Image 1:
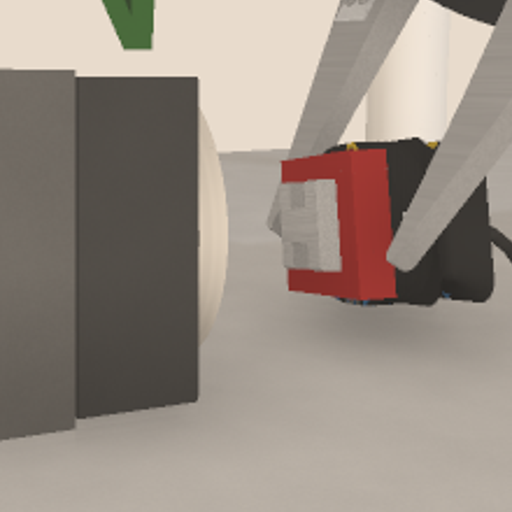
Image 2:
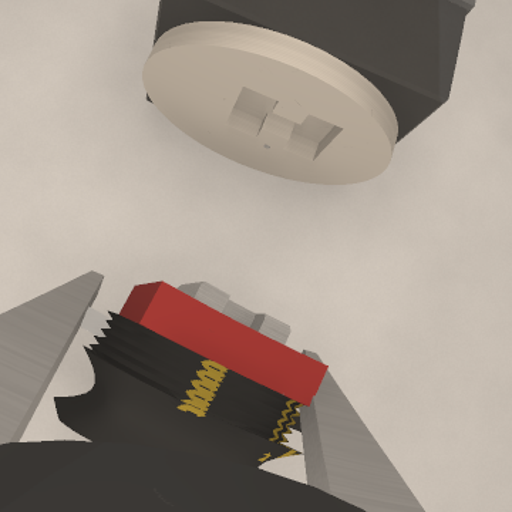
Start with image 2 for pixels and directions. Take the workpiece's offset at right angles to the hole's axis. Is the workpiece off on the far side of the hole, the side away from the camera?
Yes

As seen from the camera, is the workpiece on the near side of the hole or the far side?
far

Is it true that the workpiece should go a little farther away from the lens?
No

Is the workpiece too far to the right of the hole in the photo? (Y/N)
Y

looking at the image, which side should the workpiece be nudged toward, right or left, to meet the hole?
left

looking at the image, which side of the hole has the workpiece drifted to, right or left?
right

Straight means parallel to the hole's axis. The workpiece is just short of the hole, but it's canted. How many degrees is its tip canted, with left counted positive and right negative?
-5.9°

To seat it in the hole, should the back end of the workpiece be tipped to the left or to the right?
right

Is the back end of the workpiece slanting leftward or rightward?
It slants leftward.
